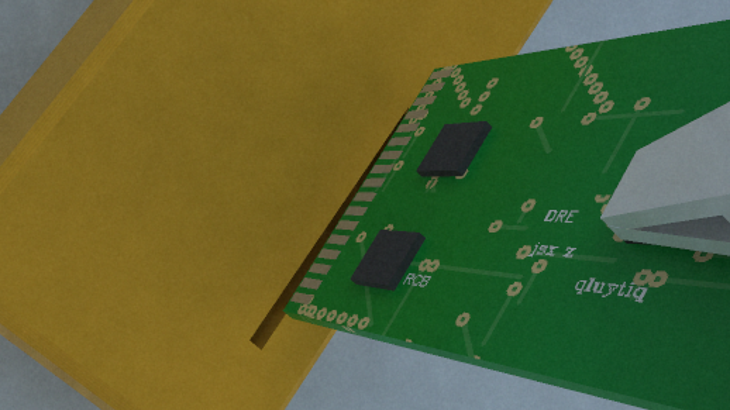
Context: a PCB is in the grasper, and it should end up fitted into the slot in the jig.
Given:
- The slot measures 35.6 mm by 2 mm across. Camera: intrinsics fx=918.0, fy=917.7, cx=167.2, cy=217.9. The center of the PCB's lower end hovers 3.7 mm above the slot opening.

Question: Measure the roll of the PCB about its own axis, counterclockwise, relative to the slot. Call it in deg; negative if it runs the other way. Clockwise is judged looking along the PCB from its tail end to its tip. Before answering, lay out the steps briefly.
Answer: Across its tip, its midline runs from (286, 314) to (437, 73)
Matched to the slot, that would run from (282, 310) to (441, 77)
So it's rolled about 2° counterclockwise
Answer: +2
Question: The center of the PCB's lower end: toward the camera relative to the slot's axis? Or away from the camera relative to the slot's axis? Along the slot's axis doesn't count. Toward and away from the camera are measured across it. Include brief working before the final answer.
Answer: Tip at (364, 189), slot at (337, 224)
Gap along the axis ≈ 3.7 mm
Pushed straight in, it lands at (347, 190)
Its miss has a component of 9.9 px away from the camera
Scale that way ≈ 7.07 px/mm
Offset = 9.9 / 7.07 = 1.4 mm
Answer: Away
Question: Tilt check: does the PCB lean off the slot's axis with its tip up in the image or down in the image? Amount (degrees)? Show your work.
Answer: Tip at (364, 189)
30 mm back along its center line: (572, 192)
If it were straight, that would be at (564, 182)
The difference has a component of 10.3 px down in the image
At about 11.48 px/mm, that's 10.3 / 11.48 = 0.9 mm
Its tail end leans asin(0.9 / 30) = 2° that way, so its tip points up in the image
Answer: Up, 2°
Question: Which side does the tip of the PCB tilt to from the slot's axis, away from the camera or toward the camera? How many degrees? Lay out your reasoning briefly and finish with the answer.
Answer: Tip at (364, 189)
30 mm back along its center line: (572, 192)
If it were straight, that would be at (564, 182)
The difference has a component of 8.0 px away from the camera
At about 8.72 px/mm, that's 8.0 / 8.72 = 0.9 mm
Its tail end leans asin(0.9 / 30) = 2° that way, so its tip points toward the camera
Answer: Toward, 2°
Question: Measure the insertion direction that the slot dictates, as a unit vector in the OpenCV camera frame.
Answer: [-0.38, -0.01, 0.93]
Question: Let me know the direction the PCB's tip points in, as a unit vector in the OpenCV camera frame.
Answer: [-0.41, -0.04, 0.91]
